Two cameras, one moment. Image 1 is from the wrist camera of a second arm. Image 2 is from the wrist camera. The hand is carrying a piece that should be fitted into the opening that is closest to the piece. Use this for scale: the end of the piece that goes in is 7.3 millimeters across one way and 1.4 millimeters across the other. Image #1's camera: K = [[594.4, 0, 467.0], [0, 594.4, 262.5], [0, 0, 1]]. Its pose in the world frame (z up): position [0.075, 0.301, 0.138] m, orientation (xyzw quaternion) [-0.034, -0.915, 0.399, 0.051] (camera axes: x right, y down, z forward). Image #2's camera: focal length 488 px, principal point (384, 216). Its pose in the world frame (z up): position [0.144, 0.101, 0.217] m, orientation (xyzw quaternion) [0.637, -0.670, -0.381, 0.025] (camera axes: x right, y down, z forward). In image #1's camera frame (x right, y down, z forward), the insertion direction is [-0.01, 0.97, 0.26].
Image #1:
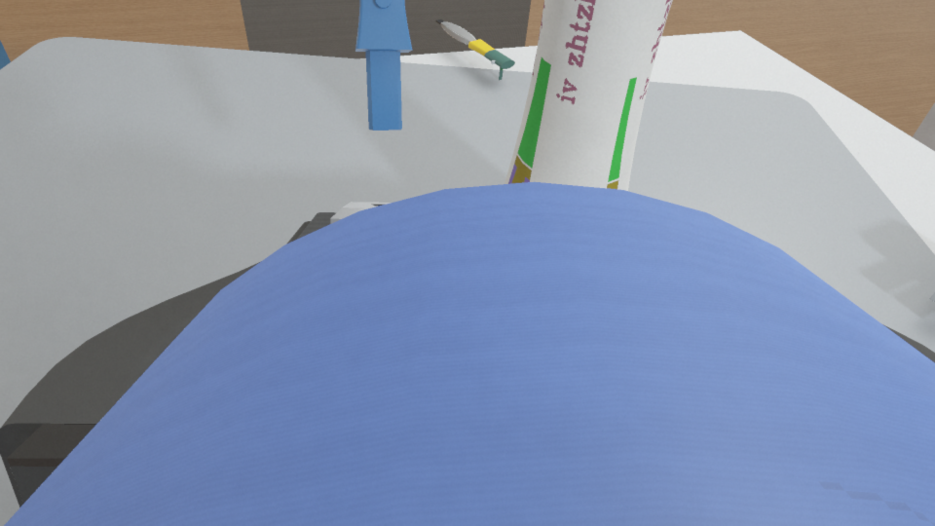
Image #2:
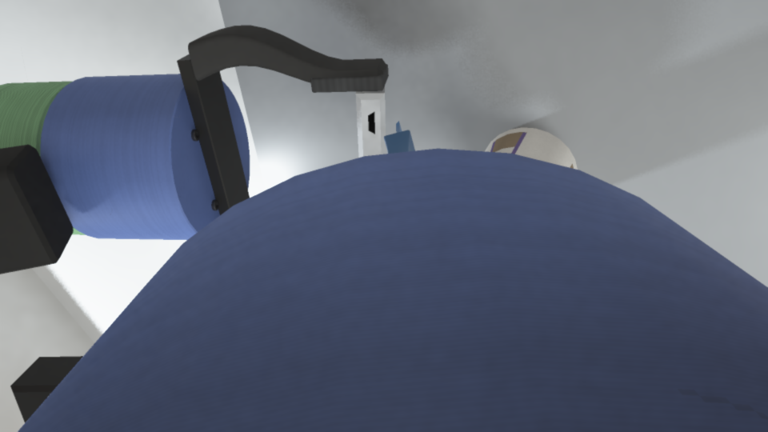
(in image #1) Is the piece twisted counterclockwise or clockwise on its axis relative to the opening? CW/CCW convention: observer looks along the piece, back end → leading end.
counterclockwise

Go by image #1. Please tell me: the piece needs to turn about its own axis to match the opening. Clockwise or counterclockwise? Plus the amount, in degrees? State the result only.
clockwise, 14.5°

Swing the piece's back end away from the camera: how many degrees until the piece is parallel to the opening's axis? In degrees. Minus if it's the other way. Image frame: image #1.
0.9

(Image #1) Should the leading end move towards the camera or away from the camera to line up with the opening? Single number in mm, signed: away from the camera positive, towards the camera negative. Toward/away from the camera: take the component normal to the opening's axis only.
-10.9

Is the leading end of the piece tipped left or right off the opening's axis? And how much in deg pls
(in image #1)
right, 0.4°
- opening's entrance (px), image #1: (391, 205)
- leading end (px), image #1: (385, 130)
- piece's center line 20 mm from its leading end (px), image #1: (382, 32)
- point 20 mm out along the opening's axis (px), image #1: (389, 105)
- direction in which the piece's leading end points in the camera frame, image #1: [-0.01, 0.96, 0.27]
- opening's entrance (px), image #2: (371, 123)
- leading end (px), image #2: (399, 130)
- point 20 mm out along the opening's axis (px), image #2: (370, 143)
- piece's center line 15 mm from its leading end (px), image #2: (400, 146)
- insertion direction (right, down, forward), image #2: [-0.01, -0.53, 0.85]
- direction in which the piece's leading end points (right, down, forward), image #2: [0.01, -0.52, 0.85]
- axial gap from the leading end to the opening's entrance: 14.8 mm
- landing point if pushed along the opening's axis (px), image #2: (398, 115)
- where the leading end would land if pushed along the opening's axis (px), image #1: (387, 197)
